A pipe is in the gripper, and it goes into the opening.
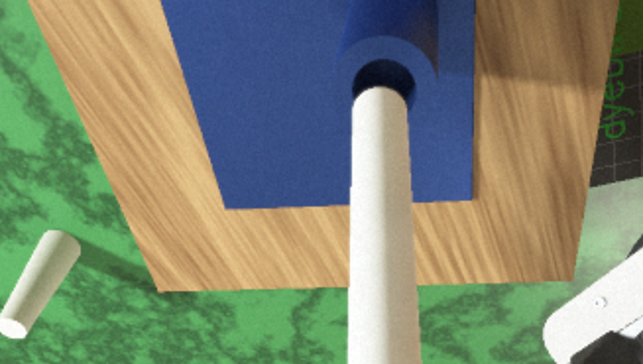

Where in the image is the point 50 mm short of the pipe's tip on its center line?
(382, 260)
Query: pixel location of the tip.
(379, 112)
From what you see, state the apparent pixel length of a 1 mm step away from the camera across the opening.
3.7
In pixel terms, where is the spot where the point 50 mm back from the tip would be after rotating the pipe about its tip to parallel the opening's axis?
(364, 238)
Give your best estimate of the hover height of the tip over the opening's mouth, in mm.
15.6 mm
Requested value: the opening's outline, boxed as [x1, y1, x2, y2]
[352, 59, 416, 121]
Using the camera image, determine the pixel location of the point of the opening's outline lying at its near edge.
(388, 59)
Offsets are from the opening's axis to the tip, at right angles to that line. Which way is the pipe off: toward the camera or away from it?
Toward the camera, 2.3 mm.
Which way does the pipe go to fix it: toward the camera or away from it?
Away from the camera, 2.3 mm.
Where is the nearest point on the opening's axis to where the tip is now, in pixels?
(380, 121)
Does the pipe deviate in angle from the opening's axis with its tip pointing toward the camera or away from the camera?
toward
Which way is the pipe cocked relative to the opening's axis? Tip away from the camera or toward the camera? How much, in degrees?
toward, 6 deg
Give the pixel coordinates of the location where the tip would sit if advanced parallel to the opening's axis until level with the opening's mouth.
(383, 82)
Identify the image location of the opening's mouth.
(384, 91)
